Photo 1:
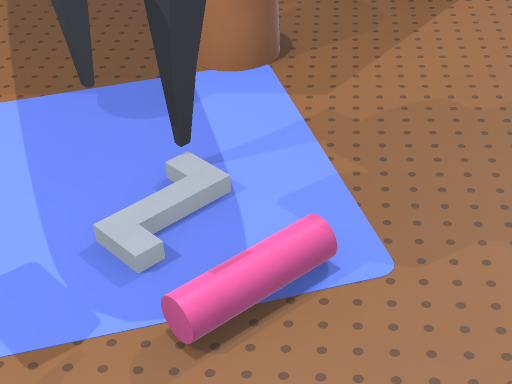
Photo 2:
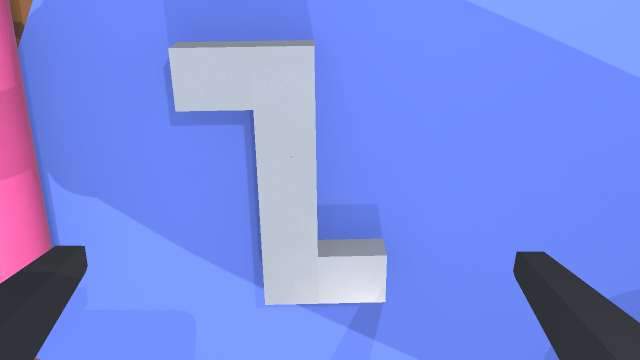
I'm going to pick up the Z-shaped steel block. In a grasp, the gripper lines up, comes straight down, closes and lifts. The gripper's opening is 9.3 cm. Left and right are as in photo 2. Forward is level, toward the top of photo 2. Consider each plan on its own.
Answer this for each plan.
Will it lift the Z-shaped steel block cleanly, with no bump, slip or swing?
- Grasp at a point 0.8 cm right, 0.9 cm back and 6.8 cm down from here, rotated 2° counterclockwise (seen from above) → Yes.
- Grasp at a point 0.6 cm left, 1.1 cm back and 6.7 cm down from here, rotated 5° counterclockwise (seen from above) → Yes.
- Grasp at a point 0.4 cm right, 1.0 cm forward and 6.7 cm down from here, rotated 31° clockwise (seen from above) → No.
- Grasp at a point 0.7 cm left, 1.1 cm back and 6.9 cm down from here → Yes.
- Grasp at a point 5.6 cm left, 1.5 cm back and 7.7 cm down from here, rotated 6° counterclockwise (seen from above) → No.
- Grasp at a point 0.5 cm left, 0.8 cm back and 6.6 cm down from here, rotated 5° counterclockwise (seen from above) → Yes.
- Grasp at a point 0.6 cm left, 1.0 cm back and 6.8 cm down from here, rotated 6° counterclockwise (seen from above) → Yes.
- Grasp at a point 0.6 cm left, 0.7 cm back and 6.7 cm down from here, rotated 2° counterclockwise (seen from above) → Yes.
